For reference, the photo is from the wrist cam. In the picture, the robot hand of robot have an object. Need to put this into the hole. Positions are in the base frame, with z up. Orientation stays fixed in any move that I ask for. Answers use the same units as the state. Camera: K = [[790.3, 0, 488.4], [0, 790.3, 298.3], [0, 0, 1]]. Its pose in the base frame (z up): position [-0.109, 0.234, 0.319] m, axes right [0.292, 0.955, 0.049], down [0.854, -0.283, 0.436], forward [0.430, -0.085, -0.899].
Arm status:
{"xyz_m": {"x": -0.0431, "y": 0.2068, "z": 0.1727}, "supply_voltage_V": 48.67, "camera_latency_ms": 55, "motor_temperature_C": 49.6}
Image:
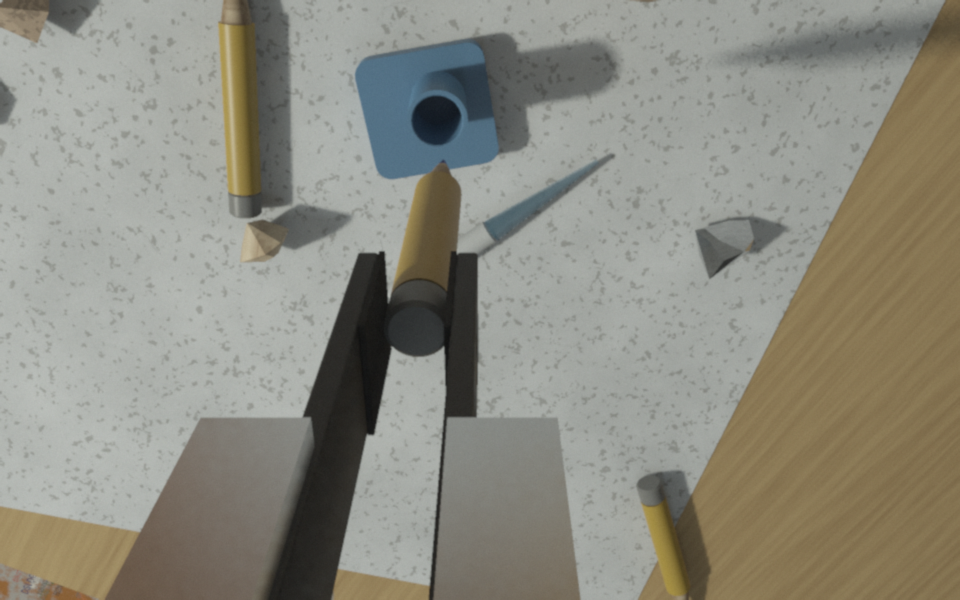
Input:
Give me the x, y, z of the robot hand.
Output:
{"x": -0.0431, "y": 0.2068, "z": 0.1727}
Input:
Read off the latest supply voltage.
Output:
48.67 V
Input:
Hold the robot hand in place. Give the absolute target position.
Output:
{"x": -0.0431, "y": 0.2068, "z": 0.1727}
